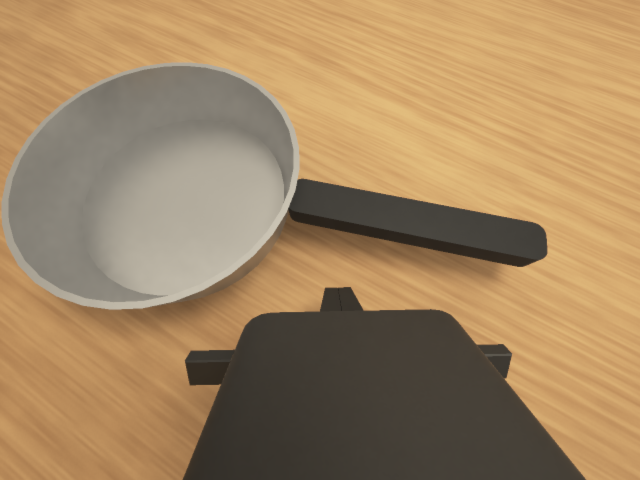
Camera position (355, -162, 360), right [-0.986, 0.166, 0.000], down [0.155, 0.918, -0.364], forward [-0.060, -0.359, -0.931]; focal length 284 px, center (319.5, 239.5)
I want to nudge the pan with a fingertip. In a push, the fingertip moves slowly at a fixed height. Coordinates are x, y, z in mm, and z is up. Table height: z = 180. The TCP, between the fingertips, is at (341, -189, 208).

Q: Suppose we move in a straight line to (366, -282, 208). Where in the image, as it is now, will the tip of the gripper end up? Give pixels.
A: (272, 157)

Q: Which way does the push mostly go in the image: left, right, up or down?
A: up

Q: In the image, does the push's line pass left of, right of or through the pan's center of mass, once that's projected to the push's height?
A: Right of it

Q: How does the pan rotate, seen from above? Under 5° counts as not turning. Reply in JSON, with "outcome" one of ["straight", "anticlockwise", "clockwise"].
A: {"outcome": "anticlockwise"}
